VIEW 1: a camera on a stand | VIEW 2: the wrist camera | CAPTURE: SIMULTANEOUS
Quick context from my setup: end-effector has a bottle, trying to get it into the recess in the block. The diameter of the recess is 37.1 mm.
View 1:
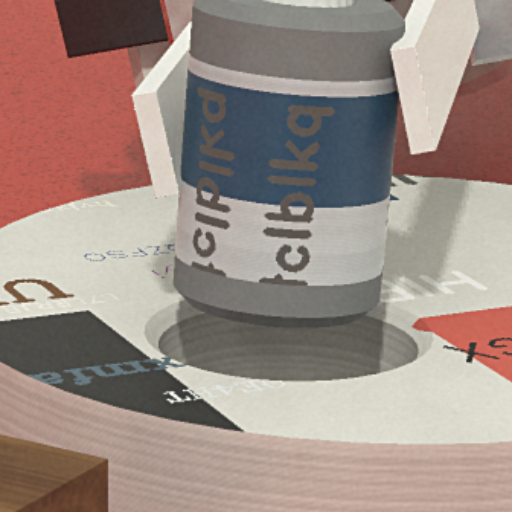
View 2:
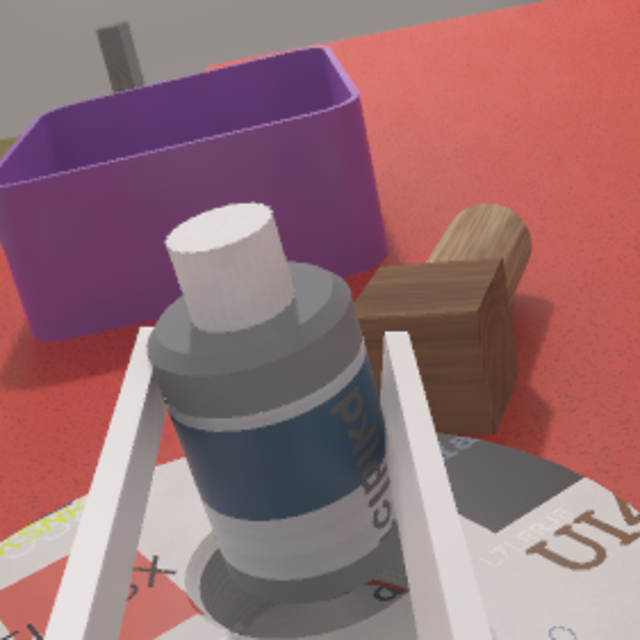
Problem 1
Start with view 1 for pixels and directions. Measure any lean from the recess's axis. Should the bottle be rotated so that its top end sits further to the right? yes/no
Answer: no

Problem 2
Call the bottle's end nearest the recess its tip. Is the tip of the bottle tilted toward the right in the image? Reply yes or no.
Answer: no

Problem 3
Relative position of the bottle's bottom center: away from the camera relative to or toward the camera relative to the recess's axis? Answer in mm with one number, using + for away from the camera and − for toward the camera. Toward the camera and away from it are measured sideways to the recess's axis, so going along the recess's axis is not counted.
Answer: 3.3

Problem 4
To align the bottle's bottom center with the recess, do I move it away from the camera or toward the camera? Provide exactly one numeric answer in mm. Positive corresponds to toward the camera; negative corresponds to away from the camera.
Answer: 3.3

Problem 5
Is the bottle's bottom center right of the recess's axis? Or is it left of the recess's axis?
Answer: Left

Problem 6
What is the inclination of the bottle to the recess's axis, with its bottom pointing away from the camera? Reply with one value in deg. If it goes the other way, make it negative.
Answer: -4

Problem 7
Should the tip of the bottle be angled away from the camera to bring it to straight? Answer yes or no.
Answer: yes

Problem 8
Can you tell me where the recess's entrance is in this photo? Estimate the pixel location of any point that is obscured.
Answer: (289, 332)

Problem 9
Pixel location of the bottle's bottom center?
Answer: (275, 304)

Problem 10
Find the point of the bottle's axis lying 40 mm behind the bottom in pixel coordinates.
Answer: (298, 23)

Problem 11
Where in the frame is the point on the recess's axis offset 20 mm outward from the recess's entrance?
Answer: (292, 196)

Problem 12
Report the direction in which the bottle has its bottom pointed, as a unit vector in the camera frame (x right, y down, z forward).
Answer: [-0.09, 0.94, 0.32]

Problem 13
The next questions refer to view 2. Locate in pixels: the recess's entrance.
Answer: (307, 553)

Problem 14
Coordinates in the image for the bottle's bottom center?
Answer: (319, 546)

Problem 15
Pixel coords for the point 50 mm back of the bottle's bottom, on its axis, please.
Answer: (229, 263)

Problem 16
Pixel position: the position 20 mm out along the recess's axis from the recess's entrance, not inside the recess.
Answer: (281, 447)

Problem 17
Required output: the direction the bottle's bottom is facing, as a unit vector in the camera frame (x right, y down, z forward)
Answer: [0.27, 0.84, 0.46]

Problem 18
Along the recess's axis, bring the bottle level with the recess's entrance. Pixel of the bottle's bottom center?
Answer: (323, 561)

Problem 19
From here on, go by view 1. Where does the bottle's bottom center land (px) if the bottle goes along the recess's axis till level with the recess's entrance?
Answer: (275, 324)
